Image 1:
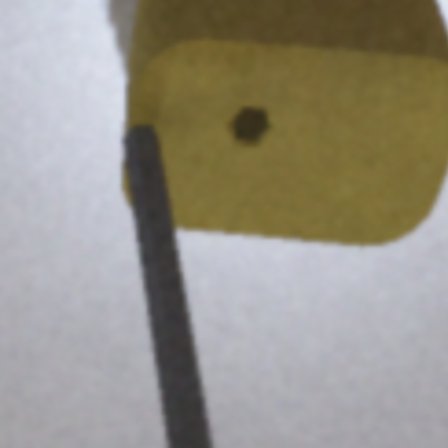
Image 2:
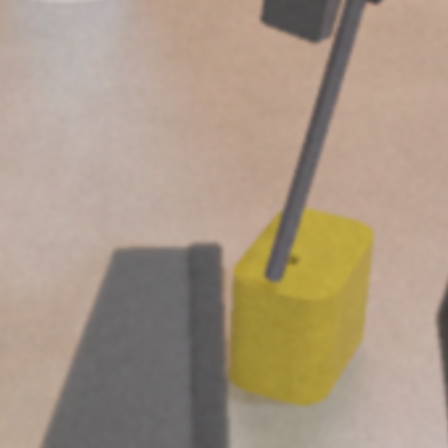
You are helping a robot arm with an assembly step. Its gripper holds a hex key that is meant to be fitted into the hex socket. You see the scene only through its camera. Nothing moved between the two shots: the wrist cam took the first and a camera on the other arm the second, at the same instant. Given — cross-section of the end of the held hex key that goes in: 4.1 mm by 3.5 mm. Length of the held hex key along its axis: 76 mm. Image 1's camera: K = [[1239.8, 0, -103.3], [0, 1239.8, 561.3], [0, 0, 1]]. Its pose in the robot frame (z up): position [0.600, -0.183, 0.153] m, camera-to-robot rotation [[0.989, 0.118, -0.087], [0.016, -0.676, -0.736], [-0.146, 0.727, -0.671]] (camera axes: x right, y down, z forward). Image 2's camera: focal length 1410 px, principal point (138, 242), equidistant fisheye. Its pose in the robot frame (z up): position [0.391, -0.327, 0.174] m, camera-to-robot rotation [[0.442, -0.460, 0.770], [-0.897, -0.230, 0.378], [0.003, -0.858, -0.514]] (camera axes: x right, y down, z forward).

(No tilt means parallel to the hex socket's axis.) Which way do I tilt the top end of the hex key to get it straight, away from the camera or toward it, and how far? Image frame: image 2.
Toward the camera, 5 degrees
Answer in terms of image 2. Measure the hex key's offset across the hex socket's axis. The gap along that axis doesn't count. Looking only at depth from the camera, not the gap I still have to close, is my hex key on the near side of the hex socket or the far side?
It's on the near side.
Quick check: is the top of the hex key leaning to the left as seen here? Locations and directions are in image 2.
No.
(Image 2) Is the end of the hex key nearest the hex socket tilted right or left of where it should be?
left
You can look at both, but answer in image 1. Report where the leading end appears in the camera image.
(140, 136)
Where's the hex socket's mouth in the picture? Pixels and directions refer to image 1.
(250, 126)
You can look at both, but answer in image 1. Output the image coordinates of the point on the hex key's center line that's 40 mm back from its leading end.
(187, 431)
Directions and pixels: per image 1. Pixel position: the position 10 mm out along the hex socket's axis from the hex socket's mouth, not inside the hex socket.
(254, 174)
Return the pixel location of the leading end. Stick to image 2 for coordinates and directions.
(272, 278)
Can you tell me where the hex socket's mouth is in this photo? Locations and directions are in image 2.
(287, 259)
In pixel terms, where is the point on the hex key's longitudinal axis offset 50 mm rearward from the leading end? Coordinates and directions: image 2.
(344, 40)
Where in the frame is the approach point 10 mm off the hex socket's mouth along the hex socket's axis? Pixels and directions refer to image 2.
(290, 216)
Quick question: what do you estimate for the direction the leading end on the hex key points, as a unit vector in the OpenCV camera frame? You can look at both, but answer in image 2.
[-0.22, 0.86, 0.45]
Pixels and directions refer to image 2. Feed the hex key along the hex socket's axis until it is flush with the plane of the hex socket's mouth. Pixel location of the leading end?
(272, 288)
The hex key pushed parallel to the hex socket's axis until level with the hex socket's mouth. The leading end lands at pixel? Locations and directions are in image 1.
(140, 126)
